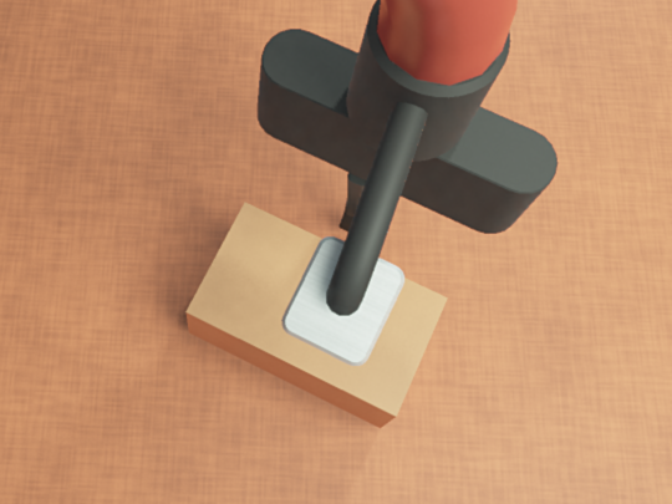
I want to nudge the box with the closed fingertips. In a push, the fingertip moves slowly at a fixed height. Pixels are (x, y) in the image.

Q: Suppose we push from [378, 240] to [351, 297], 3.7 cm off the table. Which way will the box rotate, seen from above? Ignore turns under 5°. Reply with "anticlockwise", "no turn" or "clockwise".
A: clockwise
